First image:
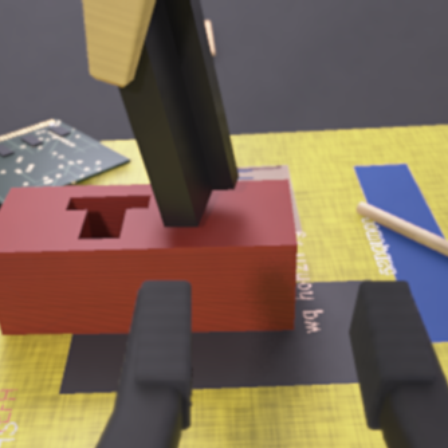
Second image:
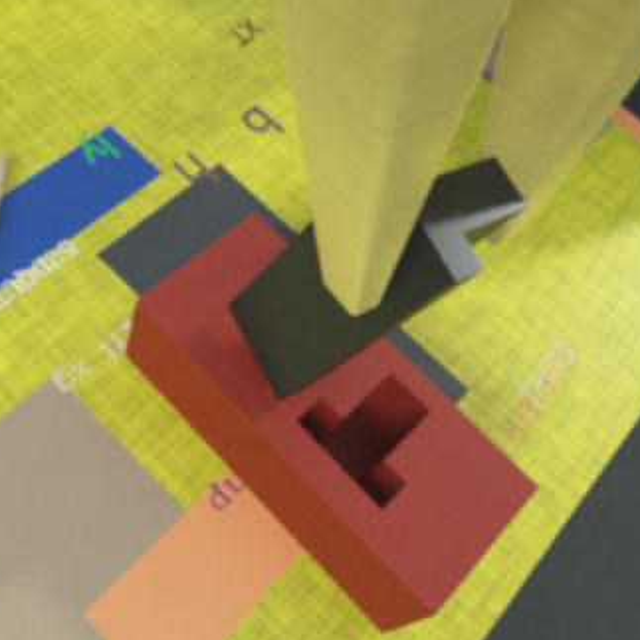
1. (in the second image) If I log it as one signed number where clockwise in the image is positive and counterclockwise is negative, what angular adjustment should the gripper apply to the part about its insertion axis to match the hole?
-14°
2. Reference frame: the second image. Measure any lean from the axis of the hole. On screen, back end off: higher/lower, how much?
Lower, 2°
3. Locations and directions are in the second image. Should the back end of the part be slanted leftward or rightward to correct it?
It should be slanted leftward.
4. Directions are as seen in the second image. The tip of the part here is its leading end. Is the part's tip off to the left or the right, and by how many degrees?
The left, 12°
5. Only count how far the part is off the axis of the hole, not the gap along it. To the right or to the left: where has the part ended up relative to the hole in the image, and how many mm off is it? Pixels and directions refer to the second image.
To the left, 17.7 mm
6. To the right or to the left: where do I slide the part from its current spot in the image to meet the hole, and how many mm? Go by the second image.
To the right, 17.7 mm
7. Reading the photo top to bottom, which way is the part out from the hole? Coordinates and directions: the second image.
Toward the top
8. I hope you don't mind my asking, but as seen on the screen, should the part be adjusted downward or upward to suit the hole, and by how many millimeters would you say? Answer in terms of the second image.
Downward, 17.7 mm
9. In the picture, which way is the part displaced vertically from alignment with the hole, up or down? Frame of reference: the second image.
Up
